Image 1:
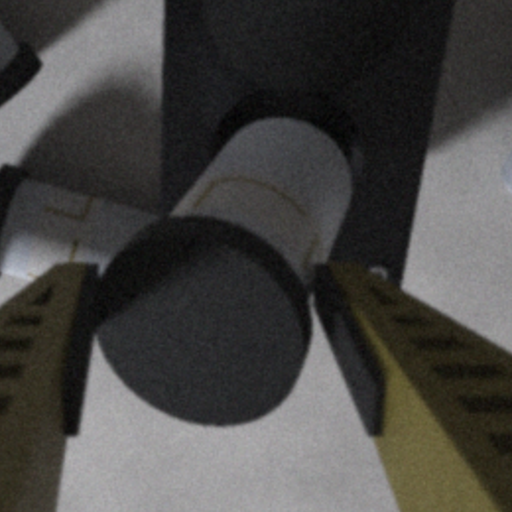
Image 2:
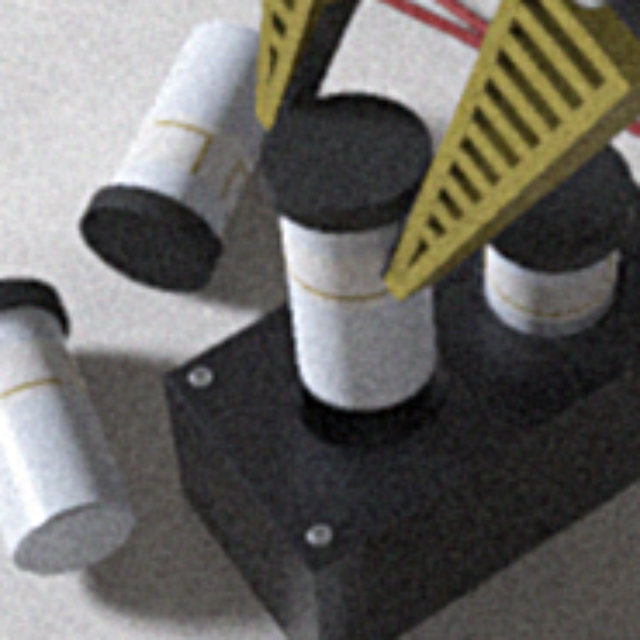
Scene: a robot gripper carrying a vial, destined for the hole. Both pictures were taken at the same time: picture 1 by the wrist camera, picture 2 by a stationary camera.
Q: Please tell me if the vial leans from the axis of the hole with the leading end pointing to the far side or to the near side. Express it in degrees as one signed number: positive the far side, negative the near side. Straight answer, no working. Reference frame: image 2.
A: -13
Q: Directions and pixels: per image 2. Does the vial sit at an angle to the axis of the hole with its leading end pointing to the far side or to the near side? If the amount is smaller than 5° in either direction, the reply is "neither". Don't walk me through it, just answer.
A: near side
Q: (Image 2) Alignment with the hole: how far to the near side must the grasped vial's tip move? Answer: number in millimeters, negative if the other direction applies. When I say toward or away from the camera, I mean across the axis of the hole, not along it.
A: -0.1
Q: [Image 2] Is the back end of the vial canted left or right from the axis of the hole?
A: left
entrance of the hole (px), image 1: [285, 156]
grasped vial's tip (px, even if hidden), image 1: [284, 179]
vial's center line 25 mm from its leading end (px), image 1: [250, 237]
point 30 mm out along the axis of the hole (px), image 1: [281, 239]
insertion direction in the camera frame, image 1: [0.15, -0.49, 0.86]
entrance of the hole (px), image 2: [369, 385]
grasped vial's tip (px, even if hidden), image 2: [368, 361]
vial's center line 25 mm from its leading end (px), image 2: [358, 269]
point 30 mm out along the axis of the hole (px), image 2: [365, 304]
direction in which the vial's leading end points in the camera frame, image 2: [0.03, 0.76, 0.64]
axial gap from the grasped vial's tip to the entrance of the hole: 9.2 mm
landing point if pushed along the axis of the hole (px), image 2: [369, 385]
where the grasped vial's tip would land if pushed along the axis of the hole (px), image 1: [286, 156]
